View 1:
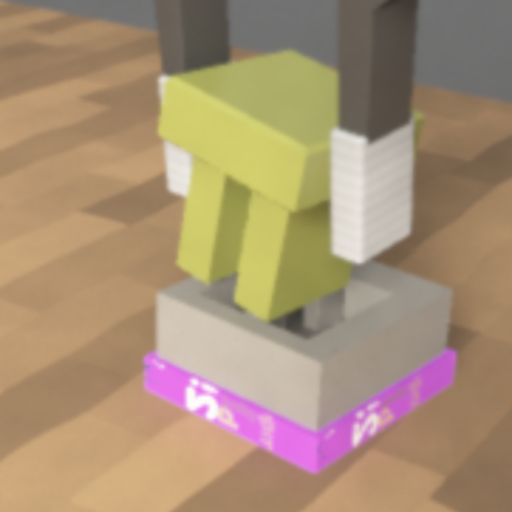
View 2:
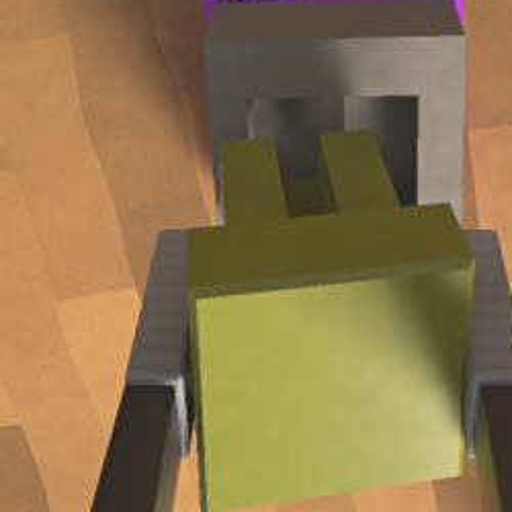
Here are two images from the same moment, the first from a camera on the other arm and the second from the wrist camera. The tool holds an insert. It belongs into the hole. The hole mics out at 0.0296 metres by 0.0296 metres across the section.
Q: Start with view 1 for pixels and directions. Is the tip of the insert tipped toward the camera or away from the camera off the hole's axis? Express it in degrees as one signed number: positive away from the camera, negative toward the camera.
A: 5
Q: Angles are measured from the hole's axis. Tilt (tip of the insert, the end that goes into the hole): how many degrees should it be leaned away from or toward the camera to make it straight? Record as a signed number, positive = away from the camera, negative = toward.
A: -5°
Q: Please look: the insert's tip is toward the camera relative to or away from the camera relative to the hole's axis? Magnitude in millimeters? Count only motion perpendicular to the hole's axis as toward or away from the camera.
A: away, 1.5 mm
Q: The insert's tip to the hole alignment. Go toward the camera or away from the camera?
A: toward
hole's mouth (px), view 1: (296,293)
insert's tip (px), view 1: (262,279)
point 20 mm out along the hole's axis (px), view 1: (301,205)
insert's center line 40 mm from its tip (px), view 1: (295,105)
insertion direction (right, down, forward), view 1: [-0.04, 0.89, 0.45]
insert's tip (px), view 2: (296,196)
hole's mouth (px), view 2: (334,171)
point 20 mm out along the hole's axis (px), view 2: (334,248)
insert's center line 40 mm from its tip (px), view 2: (332,379)
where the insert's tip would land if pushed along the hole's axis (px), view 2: (296,188)
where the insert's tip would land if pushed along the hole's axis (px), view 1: (261,289)
